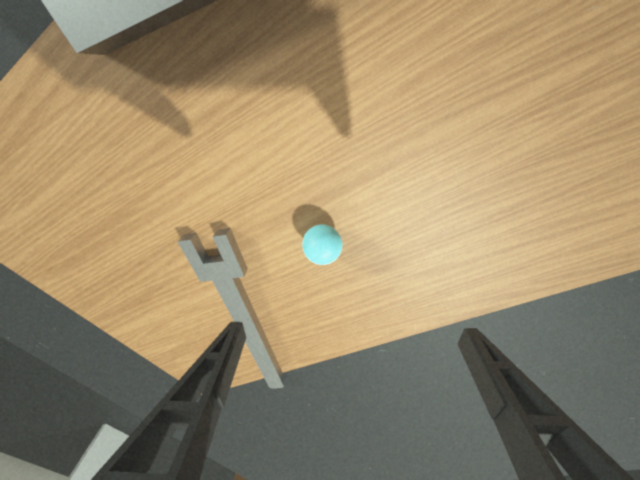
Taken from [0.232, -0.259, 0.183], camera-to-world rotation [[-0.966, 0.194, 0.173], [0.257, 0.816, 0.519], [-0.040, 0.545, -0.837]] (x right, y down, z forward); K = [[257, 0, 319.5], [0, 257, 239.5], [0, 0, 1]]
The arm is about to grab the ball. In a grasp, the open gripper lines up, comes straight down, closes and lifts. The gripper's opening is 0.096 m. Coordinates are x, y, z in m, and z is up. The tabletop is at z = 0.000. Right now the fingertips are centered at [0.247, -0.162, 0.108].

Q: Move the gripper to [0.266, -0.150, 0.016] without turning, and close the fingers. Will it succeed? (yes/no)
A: yes

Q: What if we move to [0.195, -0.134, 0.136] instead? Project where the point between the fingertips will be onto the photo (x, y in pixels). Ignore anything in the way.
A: [505, 423]

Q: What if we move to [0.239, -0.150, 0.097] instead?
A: [369, 326]

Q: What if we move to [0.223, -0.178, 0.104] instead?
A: [400, 291]

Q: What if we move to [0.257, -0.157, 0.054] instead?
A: [330, 267]

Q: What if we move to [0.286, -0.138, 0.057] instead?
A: [297, 299]

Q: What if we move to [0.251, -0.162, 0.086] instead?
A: [341, 297]

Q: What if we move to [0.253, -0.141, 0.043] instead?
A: [342, 273]

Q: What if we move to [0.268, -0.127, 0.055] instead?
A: [326, 303]
